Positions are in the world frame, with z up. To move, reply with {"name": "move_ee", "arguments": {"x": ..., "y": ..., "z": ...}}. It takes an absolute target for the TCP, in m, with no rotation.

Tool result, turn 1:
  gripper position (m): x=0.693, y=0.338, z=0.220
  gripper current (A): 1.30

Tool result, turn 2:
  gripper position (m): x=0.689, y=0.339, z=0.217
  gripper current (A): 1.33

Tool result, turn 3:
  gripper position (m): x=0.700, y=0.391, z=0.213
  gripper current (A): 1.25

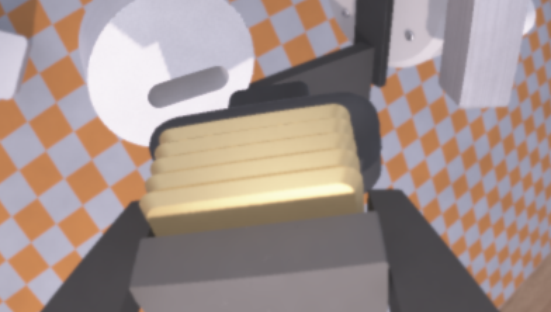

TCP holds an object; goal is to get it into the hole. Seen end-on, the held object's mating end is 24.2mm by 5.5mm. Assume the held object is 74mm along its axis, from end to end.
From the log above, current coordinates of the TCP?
x=0.700, y=0.391, z=0.213
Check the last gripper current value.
1.25 A
